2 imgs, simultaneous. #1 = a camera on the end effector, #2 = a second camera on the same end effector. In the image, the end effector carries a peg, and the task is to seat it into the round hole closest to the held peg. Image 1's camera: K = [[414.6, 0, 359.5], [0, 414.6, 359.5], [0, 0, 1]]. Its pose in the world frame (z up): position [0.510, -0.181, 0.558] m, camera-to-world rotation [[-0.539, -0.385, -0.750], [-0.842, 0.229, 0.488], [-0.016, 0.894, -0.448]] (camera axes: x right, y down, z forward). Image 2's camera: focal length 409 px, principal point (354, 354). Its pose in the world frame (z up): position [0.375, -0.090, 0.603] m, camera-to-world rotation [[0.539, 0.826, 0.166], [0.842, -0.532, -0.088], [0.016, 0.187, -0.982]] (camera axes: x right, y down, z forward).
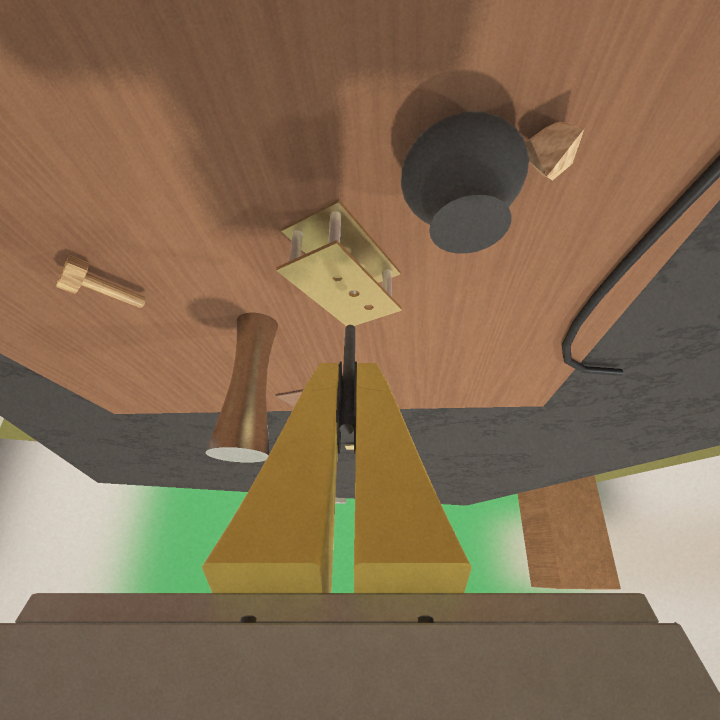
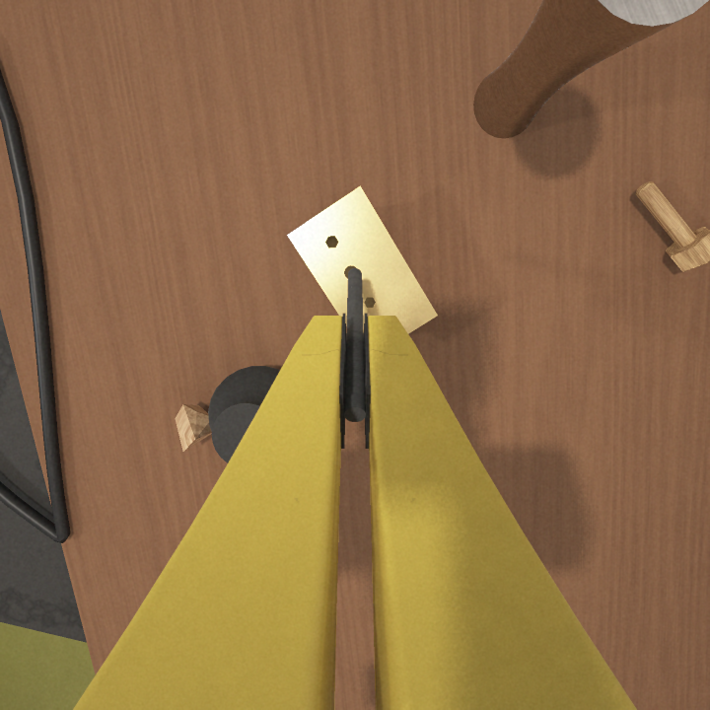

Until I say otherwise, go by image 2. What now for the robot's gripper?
Swing the peg's rear end 28 degrees up in the image, pivoting on its tip. Move the peg 1 mm left and 1 mm up in the image. Then slide it straight in.
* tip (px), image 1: (350, 329)
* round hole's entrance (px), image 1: (353, 293)
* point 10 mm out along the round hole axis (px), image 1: (353, 311)
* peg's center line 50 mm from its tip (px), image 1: (347, 400)
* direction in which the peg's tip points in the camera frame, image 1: [0.00, -0.58, 0.82]
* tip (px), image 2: (354, 274)
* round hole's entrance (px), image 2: (351, 272)
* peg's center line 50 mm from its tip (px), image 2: (354, 370)
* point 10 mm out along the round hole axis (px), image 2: (351, 272)
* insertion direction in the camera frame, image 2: [-0.02, -0.19, 0.98]
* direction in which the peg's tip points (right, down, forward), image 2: [0.00, -0.63, 0.78]
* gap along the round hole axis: 20 mm
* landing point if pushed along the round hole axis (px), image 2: (354, 274)
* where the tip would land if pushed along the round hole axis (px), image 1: (351, 292)

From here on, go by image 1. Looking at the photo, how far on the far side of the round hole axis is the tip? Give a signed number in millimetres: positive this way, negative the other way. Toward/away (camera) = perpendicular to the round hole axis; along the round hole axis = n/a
-1
